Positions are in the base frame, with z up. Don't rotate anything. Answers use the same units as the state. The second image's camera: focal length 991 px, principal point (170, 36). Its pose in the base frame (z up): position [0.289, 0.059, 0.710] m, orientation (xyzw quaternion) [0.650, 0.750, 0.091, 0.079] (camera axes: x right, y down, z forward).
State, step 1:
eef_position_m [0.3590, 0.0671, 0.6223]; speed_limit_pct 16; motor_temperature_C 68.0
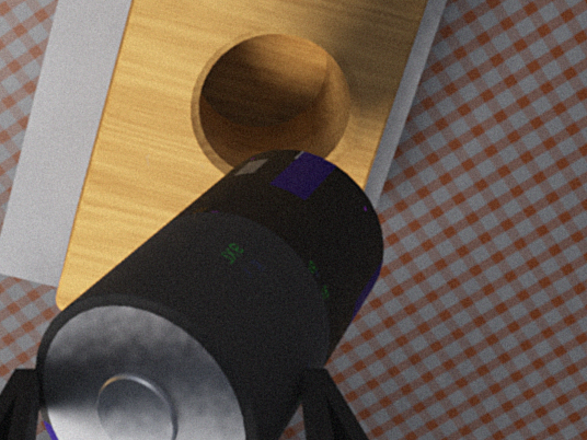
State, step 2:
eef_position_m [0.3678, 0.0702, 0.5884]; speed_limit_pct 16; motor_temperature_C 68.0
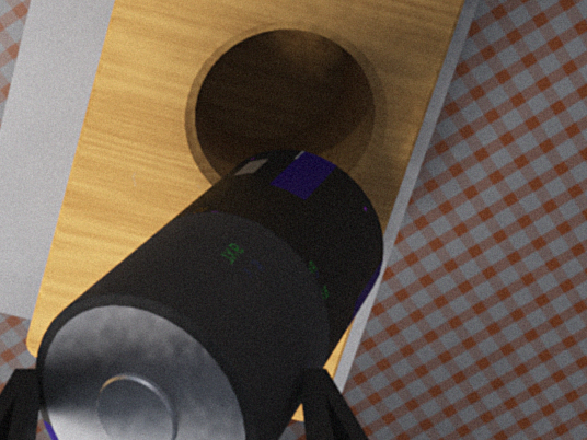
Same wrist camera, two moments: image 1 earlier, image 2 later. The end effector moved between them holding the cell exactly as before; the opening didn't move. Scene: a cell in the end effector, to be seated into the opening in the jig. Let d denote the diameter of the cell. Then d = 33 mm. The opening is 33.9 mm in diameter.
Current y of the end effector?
0.0702
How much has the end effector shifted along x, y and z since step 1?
[0.0088, 0.0031, -0.0339]
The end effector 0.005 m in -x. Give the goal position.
[0.3628, 0.0702, 0.5884]
